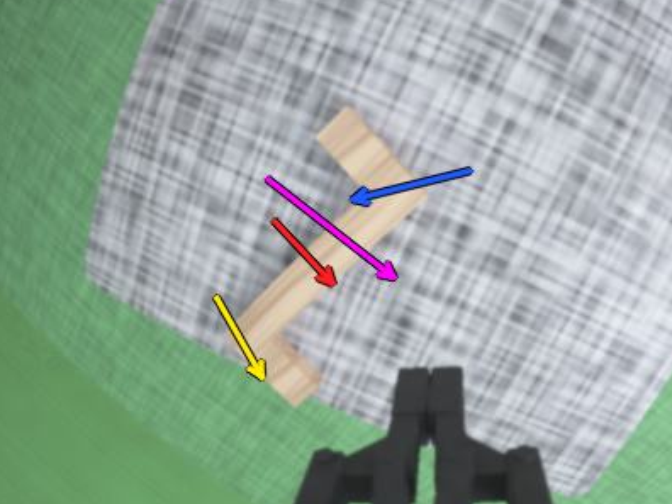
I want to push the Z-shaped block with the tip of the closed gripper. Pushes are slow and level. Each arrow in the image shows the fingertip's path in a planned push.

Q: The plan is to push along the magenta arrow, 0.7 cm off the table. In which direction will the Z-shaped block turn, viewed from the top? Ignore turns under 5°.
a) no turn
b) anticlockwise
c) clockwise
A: c
